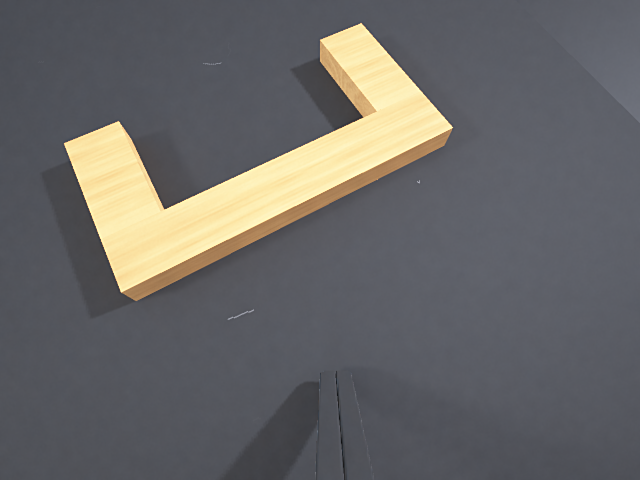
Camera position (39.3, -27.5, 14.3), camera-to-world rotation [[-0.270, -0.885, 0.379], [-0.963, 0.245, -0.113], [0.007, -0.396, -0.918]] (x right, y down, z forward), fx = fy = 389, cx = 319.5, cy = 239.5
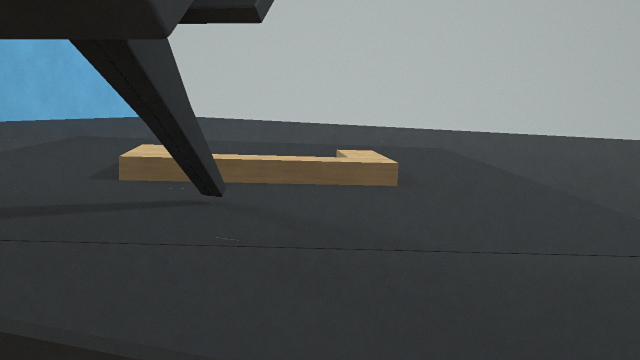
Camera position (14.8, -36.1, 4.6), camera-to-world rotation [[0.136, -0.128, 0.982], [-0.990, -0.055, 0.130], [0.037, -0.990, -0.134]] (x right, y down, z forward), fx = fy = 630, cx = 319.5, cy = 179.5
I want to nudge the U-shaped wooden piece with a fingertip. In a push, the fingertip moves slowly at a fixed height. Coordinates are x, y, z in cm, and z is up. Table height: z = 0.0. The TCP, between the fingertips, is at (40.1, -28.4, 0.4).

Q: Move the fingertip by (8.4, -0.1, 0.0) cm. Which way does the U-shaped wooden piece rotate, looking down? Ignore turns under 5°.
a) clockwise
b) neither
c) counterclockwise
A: b

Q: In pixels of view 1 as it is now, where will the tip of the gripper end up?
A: (282, 172)
